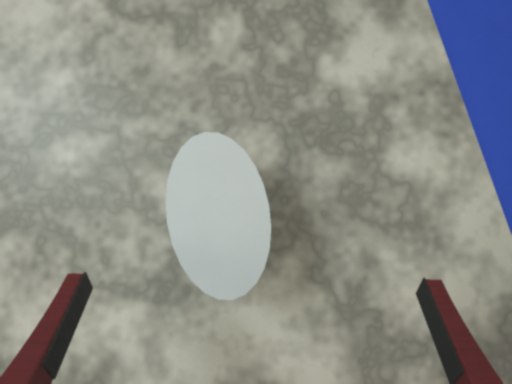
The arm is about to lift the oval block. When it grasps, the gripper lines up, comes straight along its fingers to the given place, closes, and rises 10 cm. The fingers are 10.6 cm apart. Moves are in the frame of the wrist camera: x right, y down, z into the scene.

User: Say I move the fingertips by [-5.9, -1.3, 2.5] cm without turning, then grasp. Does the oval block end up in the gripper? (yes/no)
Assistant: no
